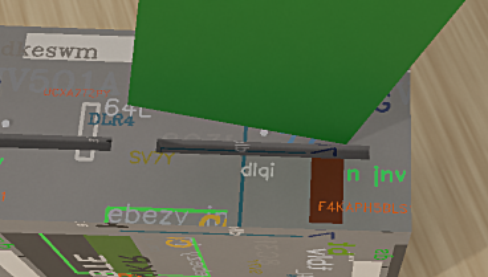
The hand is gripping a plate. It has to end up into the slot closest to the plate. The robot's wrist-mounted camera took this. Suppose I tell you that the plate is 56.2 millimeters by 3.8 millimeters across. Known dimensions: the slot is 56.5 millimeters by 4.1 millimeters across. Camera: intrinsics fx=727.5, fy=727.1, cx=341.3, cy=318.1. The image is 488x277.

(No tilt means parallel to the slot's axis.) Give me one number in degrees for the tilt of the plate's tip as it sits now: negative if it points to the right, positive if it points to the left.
+16°
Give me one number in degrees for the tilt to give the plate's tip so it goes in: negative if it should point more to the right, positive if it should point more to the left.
-16°
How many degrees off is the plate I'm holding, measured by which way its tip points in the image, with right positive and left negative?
-16°
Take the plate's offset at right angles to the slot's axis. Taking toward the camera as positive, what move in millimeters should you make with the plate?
4 mm
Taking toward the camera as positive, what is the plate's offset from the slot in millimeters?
-4 mm
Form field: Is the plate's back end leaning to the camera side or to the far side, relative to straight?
The back end leans 9° to the camera side.
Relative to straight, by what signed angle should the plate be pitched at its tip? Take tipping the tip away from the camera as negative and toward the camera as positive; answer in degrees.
+9°
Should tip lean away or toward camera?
toward
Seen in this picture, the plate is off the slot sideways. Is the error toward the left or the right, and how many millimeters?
Toward the left, 4 mm
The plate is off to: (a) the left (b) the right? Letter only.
a
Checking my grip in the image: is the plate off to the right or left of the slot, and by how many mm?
Left, 4 mm
